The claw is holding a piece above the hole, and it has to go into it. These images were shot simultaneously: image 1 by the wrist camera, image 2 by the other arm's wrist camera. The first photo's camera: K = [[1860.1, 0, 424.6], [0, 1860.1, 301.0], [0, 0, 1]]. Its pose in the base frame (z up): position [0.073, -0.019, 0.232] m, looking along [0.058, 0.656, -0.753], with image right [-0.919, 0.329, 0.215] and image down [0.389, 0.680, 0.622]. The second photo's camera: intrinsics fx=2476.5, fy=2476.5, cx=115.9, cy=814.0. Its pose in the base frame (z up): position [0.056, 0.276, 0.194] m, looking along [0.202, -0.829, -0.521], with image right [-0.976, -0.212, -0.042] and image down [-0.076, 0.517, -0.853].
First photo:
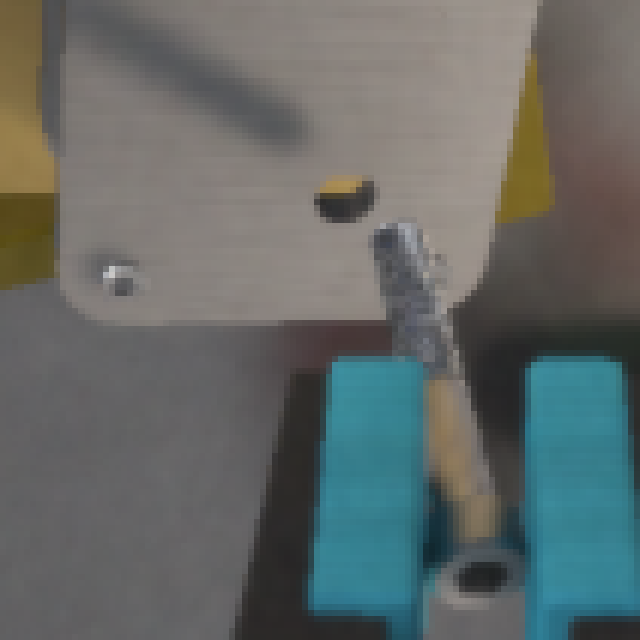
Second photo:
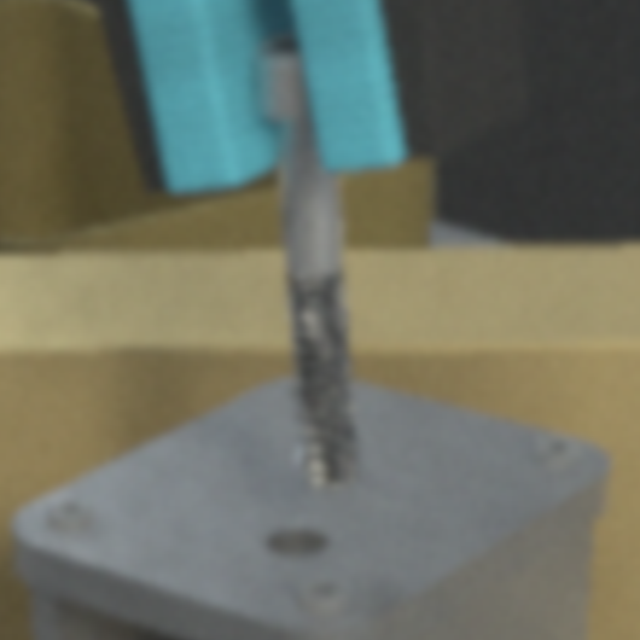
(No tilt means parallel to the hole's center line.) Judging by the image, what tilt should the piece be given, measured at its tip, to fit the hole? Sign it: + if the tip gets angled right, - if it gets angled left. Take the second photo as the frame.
-4.0°
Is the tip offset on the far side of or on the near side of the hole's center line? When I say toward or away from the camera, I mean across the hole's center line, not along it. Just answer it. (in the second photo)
Near side
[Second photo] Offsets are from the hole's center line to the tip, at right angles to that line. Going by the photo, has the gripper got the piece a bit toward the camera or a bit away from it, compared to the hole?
A bit toward the camera, 2 mm.
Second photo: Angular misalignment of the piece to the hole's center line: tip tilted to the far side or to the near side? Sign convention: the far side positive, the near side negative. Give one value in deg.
2.0
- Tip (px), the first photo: (398, 239)
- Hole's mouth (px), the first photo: (346, 198)
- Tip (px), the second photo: (330, 479)
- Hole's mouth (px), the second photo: (297, 542)
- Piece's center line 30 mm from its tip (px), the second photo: (305, 135)
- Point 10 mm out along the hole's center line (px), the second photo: (296, 436)
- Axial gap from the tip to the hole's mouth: 7 mm
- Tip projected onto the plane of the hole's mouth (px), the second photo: (330, 550)
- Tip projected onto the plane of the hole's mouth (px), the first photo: (383, 194)
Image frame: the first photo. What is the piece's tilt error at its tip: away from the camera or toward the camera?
The tip is off by 3.0° toward the camera.
